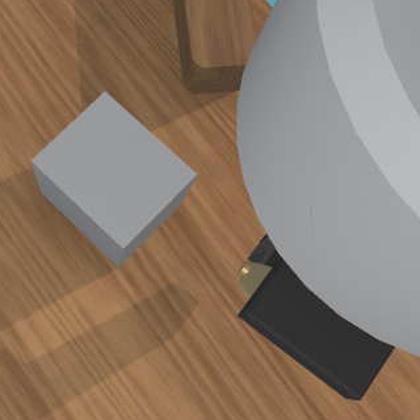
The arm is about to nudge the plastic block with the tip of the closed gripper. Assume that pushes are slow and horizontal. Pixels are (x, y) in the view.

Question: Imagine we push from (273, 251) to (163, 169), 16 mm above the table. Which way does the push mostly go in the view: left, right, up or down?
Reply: left

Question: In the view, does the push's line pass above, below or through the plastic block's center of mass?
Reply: Above it

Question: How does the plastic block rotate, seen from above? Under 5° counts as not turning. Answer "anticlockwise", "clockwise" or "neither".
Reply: anticlockwise
